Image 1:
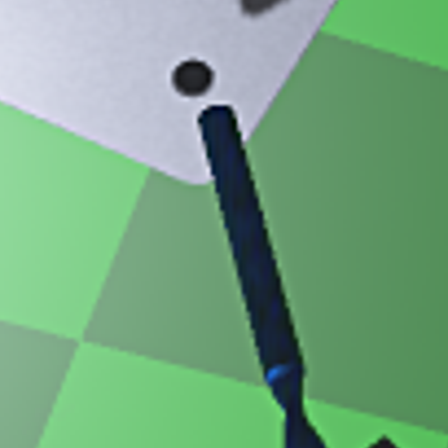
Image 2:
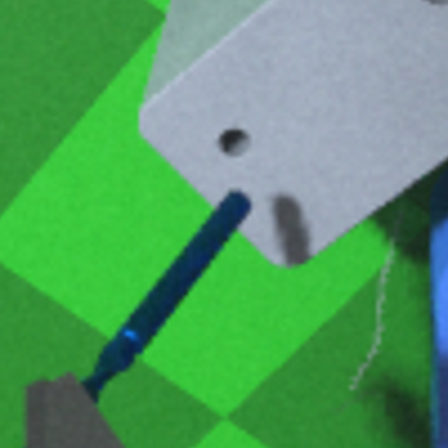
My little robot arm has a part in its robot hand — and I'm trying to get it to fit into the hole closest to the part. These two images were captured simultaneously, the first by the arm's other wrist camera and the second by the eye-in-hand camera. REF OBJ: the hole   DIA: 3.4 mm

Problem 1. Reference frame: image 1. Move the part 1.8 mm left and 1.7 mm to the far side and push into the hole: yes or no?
No. Swing the part's back end 10° left and 17° to the near side, pivoting on its leading end. Then make that move, and push it straight in.
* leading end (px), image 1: (215, 114)
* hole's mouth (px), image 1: (193, 78)
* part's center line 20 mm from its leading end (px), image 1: (267, 306)
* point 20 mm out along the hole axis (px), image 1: (194, 204)
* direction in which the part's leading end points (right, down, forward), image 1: [-0.26, -0.67, 0.69]
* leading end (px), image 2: (239, 201)
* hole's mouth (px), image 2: (235, 144)
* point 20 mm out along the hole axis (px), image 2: (222, 233)
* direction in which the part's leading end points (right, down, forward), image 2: [0.50, -0.58, 0.65]
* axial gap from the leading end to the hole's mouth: 9.1 mm
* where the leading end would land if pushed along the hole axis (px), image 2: (244, 162)
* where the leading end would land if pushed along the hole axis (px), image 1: (214, 61)
